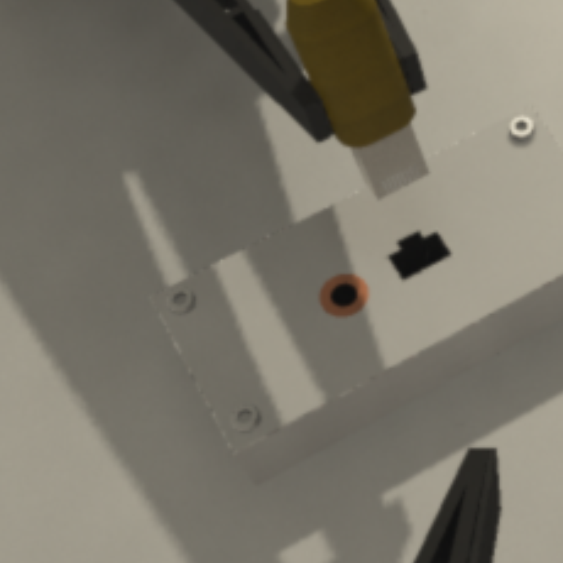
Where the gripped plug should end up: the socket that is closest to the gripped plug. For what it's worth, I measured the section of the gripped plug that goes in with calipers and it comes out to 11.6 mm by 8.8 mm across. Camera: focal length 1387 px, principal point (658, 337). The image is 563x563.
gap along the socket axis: 30 mm
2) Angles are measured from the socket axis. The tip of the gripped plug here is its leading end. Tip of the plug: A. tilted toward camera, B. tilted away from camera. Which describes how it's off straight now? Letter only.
A
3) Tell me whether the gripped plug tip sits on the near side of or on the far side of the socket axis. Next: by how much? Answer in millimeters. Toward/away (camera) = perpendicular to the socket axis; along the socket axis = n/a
0 mm
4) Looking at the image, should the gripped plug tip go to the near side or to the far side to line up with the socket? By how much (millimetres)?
0 mm
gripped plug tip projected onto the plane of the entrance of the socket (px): (420, 255)
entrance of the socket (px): (420, 255)
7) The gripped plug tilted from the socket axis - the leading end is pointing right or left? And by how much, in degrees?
5° right
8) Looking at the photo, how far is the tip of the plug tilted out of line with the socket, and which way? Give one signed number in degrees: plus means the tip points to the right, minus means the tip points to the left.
5°
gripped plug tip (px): (397, 179)
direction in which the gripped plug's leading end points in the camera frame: [0.16, 0.65, 0.74]
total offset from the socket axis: 0 mm
